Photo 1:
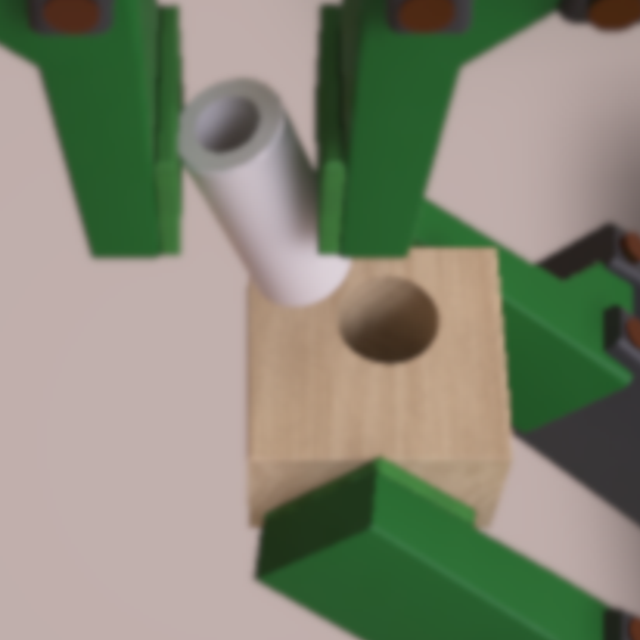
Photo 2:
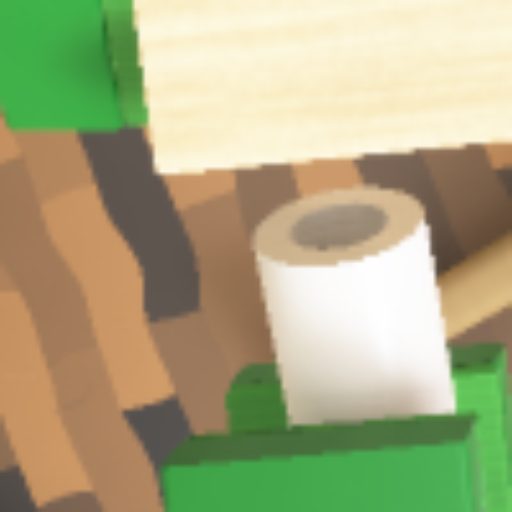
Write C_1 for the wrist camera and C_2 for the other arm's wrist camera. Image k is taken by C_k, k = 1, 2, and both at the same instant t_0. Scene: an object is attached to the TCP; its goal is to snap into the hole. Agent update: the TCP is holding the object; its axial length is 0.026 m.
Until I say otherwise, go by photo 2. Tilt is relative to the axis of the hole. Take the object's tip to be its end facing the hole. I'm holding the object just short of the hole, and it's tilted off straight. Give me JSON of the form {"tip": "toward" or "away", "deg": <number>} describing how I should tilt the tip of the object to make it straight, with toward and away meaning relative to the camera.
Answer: {"tip": "away", "deg": 17}
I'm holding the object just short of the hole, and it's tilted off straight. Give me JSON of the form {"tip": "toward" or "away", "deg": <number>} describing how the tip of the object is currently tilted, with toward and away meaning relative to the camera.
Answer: {"tip": "toward", "deg": 17}
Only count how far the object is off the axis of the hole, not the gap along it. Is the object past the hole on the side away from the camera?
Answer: Yes
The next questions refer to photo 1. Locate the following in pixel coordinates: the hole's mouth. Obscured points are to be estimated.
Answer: [387, 319]
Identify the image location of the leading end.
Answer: [301, 261]
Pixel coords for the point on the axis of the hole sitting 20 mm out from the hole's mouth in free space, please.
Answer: [402, 220]
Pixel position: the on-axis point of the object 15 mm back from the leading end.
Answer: [261, 187]
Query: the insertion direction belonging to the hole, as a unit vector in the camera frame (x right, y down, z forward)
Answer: [0.00, 0.45, 0.90]
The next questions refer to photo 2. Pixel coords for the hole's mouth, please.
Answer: [353, 132]
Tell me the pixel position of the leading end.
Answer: [338, 226]
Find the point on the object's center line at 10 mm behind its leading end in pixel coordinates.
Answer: [362, 355]
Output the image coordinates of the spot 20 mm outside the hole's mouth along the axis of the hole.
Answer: [389, 441]
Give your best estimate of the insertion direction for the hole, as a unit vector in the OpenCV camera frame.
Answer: [-0.11, -0.97, -0.21]
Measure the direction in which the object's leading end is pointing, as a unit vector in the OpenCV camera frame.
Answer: [-0.15, -0.86, -0.49]
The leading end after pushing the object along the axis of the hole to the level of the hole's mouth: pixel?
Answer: [325, 118]
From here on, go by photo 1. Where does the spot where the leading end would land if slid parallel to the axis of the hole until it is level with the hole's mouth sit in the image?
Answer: [299, 295]
